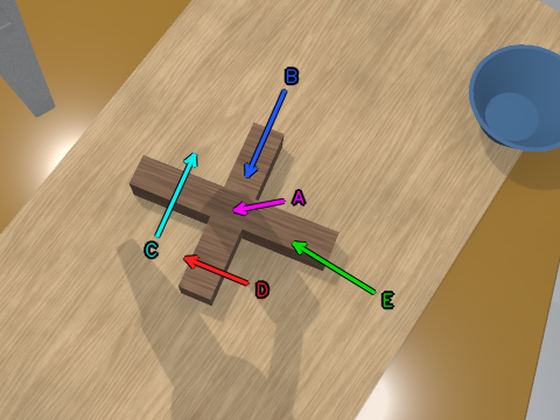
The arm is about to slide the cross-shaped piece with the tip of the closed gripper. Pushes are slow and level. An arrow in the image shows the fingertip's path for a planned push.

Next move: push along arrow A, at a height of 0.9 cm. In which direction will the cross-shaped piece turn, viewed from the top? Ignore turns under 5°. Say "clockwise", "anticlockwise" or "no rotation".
no rotation
